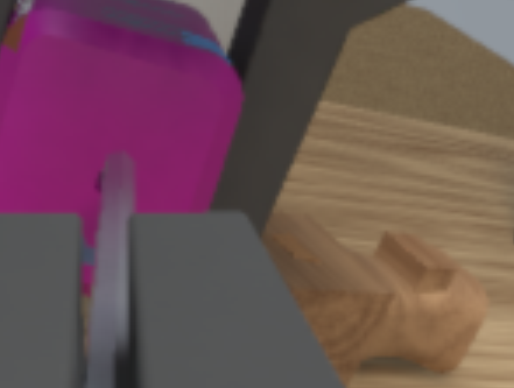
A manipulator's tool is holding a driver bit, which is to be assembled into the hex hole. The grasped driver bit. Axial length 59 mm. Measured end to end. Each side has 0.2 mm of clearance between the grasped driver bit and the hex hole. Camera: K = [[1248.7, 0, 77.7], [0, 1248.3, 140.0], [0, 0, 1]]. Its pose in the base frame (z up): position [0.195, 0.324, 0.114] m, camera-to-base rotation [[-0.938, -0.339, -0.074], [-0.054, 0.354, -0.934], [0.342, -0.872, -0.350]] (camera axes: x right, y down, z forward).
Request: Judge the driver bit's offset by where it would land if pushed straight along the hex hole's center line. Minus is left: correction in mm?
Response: -0.8 mm
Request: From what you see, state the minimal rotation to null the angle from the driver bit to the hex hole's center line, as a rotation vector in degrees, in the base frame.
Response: [0, 0, 2]
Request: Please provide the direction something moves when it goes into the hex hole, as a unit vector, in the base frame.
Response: [0.00, -0.99, -0.11]
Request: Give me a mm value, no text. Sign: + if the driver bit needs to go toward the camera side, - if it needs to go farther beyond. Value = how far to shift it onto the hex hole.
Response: -3.5
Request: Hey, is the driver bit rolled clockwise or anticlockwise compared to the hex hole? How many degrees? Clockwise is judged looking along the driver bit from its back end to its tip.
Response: Hard to tell from this view: somewhere between 15.0° clockwise and 13.0° anticlockwise. I'd look again from closer, or from another side.
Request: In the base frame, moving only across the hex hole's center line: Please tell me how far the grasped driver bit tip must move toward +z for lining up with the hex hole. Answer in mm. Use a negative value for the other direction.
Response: -3.5
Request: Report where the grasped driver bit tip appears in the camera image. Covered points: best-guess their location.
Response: (118, 165)
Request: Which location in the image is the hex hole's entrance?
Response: (111, 184)
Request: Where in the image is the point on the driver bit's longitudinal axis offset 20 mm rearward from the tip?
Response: (115, 229)
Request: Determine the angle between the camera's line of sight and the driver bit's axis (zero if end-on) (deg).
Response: 14.8
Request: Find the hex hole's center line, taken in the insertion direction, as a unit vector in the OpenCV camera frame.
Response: [0.02, -0.25, 0.97]
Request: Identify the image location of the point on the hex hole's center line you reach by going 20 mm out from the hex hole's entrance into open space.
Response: (114, 252)
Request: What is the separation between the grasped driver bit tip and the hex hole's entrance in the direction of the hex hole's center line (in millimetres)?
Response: 5.6
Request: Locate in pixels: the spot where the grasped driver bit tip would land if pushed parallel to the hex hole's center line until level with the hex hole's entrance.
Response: (117, 149)
